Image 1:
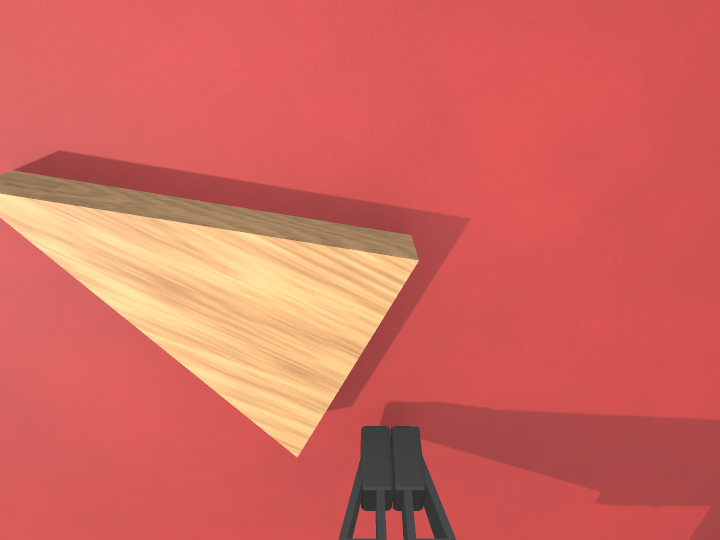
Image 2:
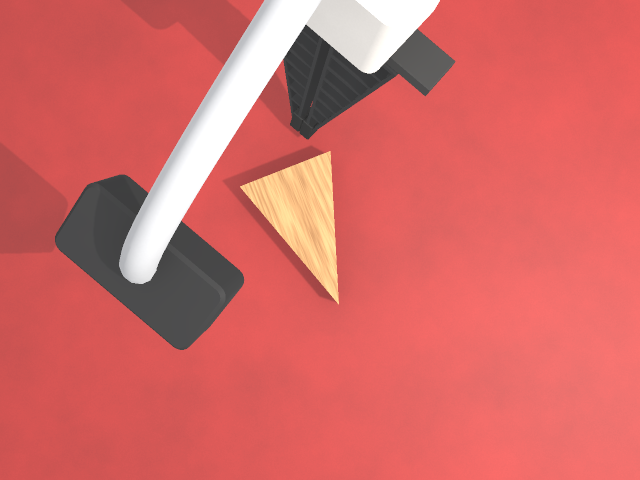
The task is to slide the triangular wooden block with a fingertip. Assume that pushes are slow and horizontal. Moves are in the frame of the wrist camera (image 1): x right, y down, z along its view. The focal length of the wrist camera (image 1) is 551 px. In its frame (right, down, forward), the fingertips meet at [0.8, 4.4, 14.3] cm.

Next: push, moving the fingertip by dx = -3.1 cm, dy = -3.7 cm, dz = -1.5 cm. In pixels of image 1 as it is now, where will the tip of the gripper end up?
[261, 297]

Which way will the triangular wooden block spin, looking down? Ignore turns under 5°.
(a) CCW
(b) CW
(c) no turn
c
